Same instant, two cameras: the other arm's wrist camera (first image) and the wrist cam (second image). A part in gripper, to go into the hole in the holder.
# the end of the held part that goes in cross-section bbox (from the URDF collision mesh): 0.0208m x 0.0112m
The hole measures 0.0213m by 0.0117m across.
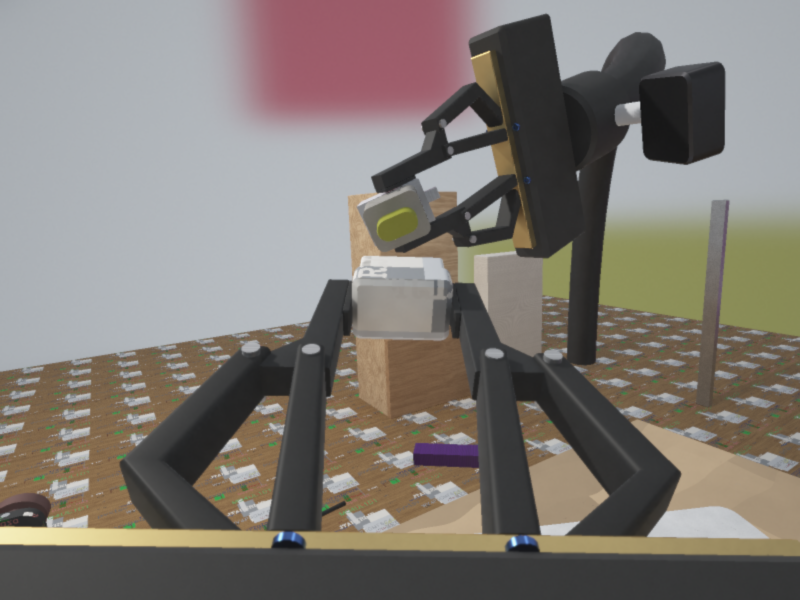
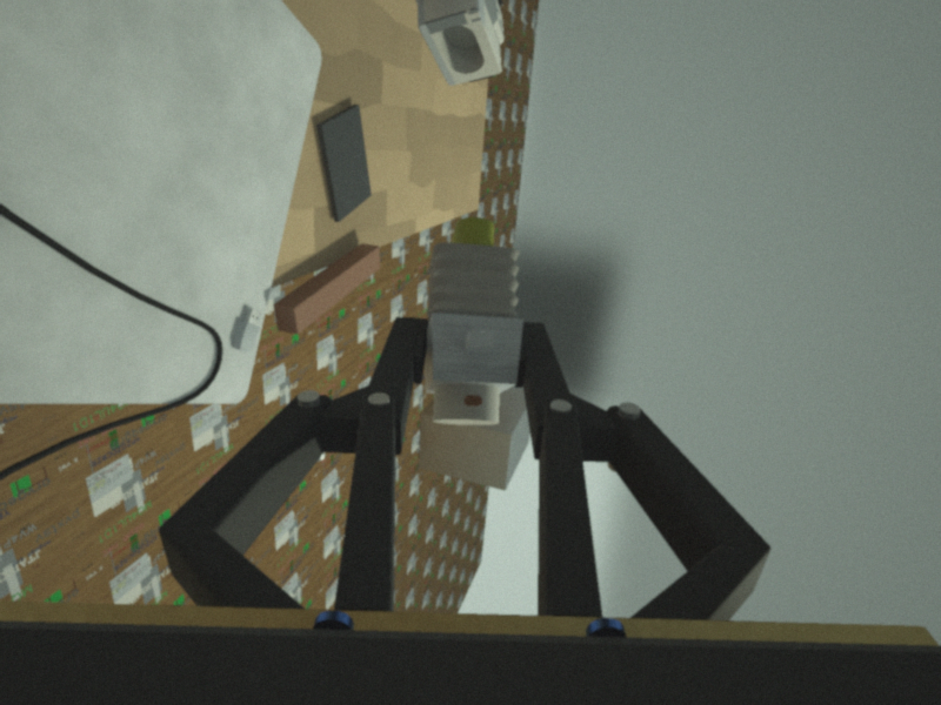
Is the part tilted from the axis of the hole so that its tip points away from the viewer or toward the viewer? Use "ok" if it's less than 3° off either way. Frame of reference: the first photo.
toward
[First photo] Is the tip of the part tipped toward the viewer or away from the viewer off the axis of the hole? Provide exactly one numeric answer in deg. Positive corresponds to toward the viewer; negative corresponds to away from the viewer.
5
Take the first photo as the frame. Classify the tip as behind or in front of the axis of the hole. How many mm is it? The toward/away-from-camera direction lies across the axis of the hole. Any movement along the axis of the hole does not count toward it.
behind, 0.1 mm
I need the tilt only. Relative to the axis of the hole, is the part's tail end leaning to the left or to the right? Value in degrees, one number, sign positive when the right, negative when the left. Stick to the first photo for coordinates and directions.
-1
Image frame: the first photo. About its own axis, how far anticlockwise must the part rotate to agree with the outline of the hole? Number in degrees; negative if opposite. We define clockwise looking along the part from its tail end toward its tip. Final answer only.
25
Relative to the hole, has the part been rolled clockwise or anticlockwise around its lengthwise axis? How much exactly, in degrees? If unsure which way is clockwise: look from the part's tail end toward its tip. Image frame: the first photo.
clockwise, 25°
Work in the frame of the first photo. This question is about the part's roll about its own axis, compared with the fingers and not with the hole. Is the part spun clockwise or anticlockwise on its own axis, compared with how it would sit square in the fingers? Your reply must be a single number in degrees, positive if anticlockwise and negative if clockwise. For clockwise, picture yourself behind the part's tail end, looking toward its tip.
-6
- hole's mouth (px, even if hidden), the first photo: (401, 281)
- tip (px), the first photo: (397, 226)
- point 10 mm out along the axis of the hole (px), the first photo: (401, 270)
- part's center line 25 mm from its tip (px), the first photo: (396, 215)
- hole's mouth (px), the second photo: (462, 51)
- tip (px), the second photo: (472, 230)
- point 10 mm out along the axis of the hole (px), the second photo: (463, 77)
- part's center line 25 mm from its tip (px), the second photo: (469, 311)
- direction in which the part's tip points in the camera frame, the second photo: [0.03, -0.98, 0.18]
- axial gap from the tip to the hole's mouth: 61.7 mm
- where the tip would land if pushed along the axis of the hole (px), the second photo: (463, 55)
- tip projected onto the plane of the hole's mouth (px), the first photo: (396, 281)
